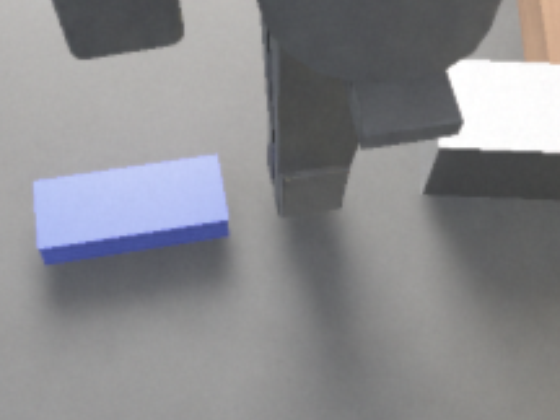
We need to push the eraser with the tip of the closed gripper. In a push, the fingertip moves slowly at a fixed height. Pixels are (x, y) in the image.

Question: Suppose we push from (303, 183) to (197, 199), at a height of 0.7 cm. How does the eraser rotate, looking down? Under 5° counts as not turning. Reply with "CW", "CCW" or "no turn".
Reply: no turn
